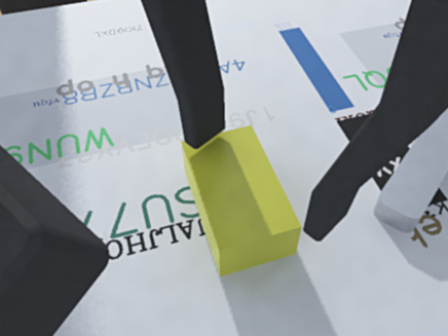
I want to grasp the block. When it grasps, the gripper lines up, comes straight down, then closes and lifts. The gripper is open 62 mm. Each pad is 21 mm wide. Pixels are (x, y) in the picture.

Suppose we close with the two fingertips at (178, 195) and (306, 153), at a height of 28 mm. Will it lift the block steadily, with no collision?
No.
